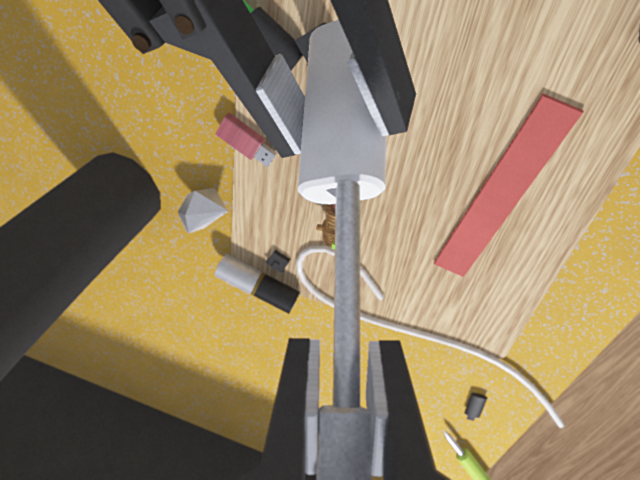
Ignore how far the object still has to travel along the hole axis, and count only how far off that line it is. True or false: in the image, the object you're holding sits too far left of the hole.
False

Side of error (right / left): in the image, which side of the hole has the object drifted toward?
Right

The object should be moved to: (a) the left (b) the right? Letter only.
a

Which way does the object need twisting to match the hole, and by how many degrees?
Counterclockwise, 32.3°

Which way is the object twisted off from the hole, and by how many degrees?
Clockwise, 32.3°

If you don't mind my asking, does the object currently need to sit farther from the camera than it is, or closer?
farther

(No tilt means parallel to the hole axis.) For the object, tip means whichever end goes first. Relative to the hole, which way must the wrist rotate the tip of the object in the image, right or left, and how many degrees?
Right, 2.2 degrees

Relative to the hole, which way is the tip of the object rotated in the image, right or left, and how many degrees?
Left, 2.2 degrees

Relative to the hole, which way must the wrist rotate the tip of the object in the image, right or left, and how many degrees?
Right, 2.2 degrees
